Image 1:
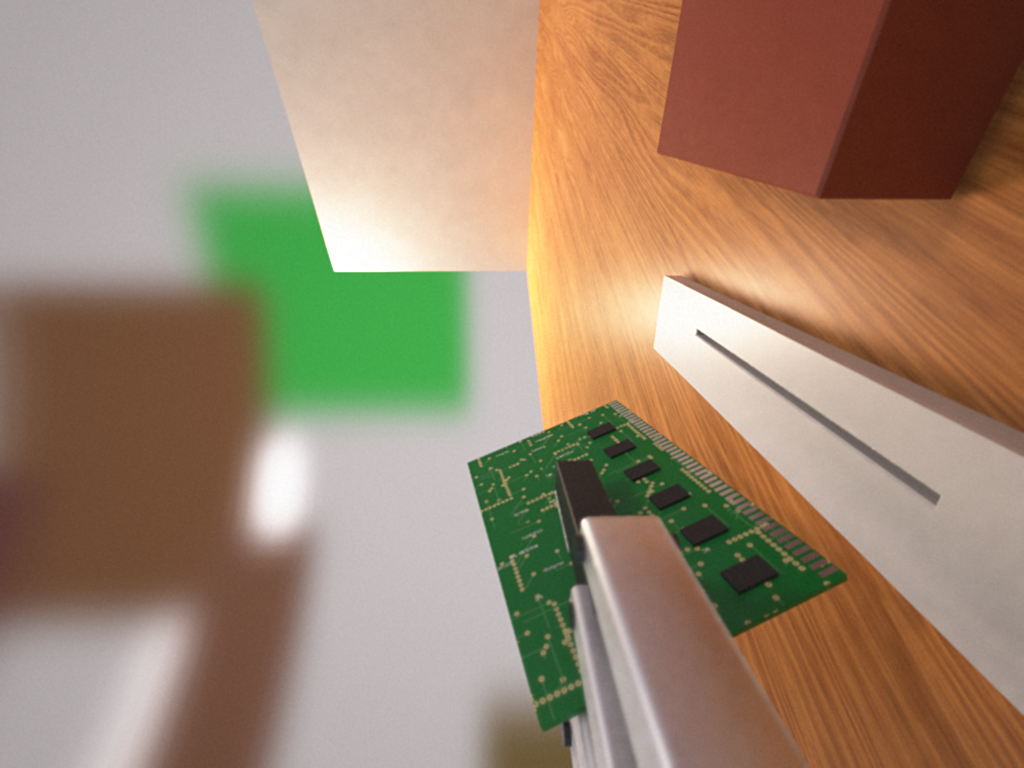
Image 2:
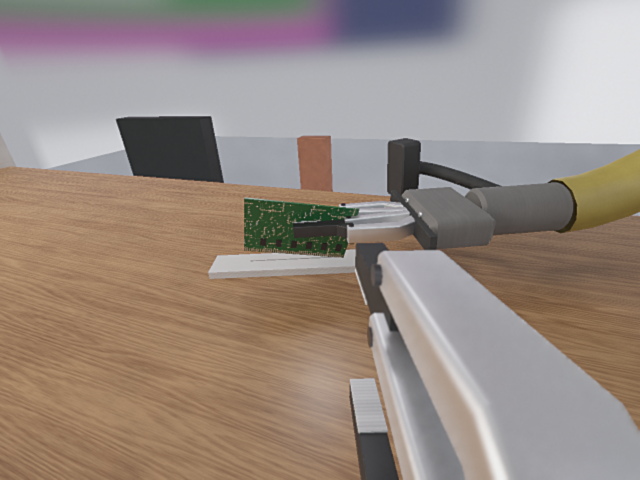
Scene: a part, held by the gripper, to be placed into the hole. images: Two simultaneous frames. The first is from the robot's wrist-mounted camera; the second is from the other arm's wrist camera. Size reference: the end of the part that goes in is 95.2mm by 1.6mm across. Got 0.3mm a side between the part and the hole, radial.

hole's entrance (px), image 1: (771,385)
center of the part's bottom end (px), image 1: (691,458)
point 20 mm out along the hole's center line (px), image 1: (698,385)
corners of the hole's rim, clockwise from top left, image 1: (698,330), (928,488), (923,499), (697,336)
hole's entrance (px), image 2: (296,258)
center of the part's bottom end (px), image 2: (294,253)
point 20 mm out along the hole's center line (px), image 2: (295,241)
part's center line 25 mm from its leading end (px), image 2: (298,235)
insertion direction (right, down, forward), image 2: [0.05, 0.89, 0.46]
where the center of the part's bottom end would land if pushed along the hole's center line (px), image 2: (296,270)
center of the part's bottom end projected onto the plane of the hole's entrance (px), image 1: (754,457)

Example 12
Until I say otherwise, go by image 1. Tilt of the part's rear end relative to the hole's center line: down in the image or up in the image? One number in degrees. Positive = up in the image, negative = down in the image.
-22

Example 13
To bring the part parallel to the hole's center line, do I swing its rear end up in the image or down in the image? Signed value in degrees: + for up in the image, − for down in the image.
22

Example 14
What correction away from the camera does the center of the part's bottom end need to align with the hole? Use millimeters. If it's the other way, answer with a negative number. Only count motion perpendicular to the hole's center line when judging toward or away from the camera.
-10.2

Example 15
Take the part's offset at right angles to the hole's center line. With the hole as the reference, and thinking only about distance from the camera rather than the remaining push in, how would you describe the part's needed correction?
Closer to the camera

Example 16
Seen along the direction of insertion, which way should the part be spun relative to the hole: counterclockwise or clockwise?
It should be spun clockwise.

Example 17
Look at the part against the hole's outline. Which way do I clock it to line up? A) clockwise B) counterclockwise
A

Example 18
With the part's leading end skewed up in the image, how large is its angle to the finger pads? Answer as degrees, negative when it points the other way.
19

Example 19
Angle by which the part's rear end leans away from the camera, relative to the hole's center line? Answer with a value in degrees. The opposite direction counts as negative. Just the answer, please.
-2
